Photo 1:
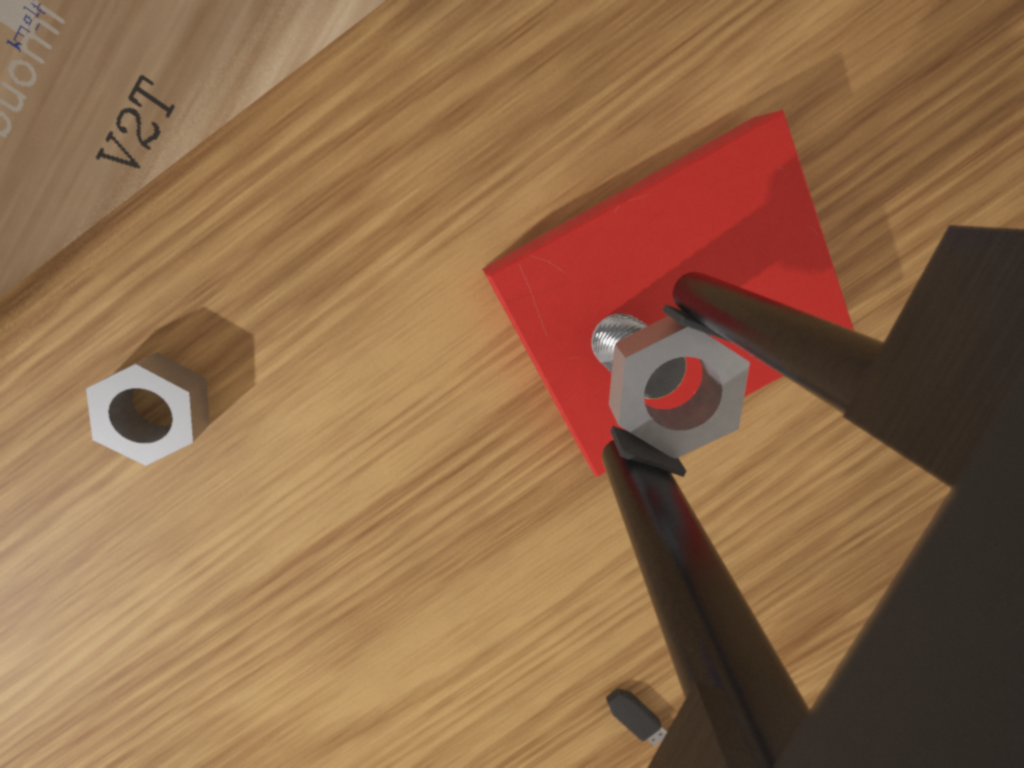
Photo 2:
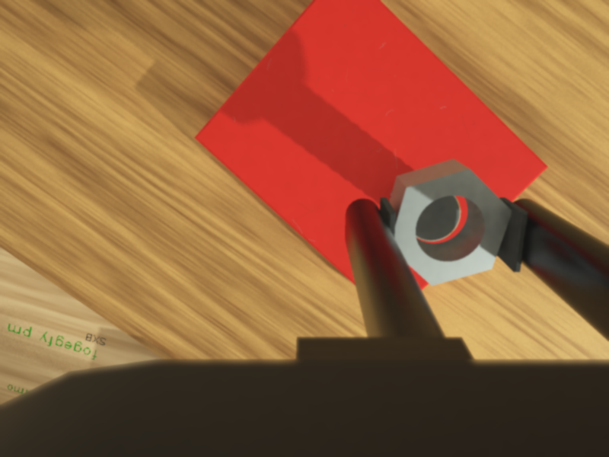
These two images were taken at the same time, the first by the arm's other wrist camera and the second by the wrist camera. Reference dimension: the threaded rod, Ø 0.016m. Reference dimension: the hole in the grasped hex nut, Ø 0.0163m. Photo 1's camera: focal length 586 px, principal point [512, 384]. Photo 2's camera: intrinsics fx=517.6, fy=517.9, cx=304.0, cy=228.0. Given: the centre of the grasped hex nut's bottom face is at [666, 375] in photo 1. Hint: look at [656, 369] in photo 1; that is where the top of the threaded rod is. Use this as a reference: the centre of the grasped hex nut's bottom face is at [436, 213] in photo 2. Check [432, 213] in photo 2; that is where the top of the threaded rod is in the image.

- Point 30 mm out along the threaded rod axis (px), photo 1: [714, 412]
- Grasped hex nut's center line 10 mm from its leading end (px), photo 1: [678, 389]
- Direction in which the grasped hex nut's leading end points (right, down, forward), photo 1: [0.00, -0.30, 0.95]
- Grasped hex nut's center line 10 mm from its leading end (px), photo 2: [446, 224]
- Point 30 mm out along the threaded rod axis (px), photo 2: [460, 234]
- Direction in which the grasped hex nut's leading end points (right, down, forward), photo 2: [0.00, -0.30, 0.95]
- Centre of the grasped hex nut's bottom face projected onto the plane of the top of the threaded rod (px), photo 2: [432, 211]
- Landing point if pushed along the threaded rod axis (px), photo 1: [659, 370]
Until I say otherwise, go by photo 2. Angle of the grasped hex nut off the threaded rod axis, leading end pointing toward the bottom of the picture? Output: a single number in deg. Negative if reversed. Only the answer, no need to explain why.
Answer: -7.2
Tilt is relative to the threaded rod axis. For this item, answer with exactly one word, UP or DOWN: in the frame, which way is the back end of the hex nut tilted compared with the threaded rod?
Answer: DOWN
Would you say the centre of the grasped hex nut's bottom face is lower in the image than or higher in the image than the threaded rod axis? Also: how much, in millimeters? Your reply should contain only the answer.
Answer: Higher, 0.8 mm
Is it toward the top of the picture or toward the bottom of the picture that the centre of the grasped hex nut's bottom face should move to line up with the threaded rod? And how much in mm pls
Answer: Down, 0.8 mm
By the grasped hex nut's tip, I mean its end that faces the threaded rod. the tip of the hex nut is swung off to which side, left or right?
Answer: left
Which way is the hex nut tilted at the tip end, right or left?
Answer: Left
